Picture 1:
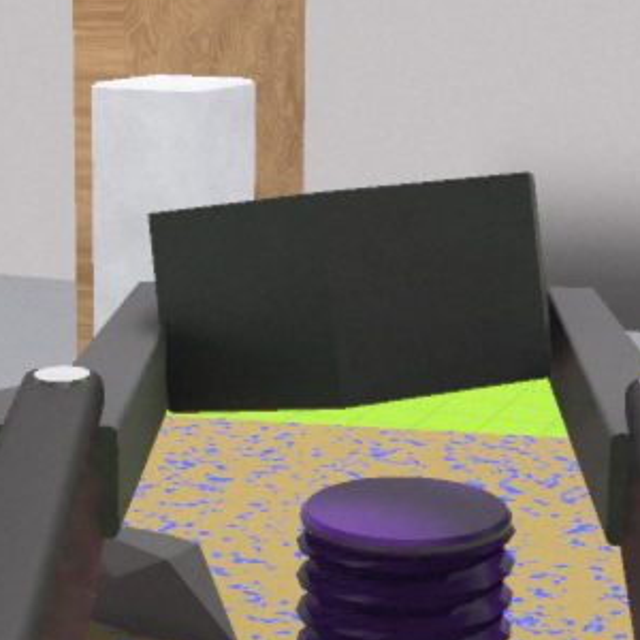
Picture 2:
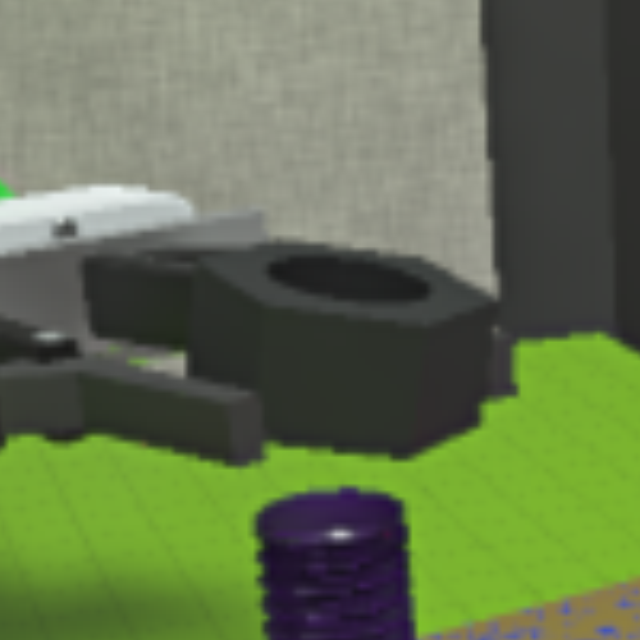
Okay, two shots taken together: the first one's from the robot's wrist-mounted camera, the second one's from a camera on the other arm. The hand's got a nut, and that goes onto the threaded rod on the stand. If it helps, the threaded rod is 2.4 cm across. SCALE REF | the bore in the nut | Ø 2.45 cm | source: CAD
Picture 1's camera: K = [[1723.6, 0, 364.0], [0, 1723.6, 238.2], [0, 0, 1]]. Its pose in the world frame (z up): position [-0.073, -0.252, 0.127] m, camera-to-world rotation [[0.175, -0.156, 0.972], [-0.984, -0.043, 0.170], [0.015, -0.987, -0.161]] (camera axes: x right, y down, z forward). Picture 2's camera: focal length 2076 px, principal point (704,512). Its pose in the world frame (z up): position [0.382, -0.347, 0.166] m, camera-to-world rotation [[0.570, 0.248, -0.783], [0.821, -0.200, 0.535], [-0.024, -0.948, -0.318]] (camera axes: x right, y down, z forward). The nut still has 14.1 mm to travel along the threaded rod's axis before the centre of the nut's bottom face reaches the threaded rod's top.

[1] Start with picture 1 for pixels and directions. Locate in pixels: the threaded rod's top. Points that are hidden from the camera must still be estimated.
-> (406,506)
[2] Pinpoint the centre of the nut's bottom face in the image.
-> (370,385)
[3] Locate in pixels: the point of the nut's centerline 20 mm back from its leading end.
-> (350,197)
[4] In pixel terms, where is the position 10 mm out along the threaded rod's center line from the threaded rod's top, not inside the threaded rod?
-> (408,416)
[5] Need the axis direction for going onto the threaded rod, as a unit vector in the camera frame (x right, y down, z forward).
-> [-0.01, 0.99, 0.16]
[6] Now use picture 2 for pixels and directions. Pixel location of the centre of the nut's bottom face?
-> (334,410)
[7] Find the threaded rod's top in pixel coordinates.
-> (329,510)
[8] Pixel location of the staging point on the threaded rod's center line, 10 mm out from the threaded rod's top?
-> (324,446)
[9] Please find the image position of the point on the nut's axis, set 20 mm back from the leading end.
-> (349,282)
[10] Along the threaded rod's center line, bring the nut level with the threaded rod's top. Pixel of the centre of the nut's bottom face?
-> (341,499)
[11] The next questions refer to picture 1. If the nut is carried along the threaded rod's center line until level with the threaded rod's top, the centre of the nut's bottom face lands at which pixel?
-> (368,513)
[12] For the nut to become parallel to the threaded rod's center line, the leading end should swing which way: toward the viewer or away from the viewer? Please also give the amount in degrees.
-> Away, 8.8°
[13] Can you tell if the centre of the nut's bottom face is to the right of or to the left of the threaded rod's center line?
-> Left
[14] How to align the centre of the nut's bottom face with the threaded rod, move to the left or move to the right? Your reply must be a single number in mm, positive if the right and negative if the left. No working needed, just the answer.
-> 4
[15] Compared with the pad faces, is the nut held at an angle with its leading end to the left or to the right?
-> Right
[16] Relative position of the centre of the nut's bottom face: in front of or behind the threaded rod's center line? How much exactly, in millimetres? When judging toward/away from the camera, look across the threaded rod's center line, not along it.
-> In front, 3 mm
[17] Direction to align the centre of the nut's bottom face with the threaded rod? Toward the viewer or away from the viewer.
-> Away
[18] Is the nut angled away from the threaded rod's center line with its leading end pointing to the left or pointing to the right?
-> Right
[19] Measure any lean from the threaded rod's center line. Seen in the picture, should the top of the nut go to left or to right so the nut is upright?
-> right
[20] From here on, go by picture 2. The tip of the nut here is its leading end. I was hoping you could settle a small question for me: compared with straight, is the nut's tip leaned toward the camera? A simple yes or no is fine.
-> No
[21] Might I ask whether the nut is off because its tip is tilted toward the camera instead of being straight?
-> No
